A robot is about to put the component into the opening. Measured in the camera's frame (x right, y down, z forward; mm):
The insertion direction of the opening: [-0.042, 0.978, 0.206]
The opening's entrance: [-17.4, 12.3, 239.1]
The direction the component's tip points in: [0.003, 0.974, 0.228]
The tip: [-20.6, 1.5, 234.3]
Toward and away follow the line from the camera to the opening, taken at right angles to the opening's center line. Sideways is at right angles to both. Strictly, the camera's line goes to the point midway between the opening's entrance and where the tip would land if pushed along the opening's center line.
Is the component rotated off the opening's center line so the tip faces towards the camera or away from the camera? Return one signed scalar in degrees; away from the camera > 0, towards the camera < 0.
1

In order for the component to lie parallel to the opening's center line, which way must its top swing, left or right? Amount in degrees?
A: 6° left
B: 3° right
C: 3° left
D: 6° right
B

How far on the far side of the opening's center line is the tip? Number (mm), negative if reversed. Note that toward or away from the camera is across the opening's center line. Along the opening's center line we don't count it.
-2.2

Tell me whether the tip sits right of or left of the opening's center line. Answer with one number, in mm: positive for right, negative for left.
-3.8
